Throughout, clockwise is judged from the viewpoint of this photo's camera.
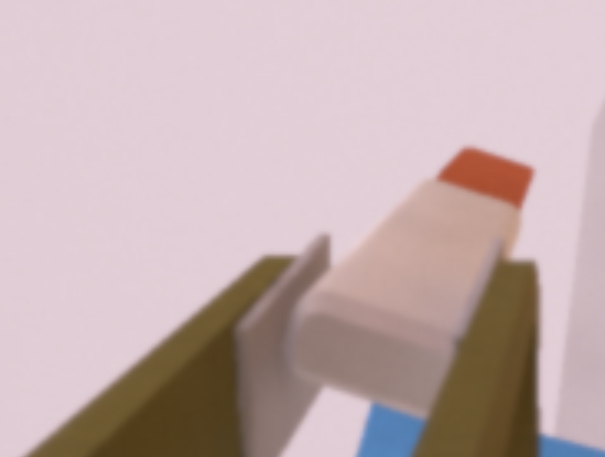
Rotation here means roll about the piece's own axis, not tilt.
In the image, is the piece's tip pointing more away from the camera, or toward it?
away

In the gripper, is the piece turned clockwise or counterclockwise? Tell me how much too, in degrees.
18° clockwise
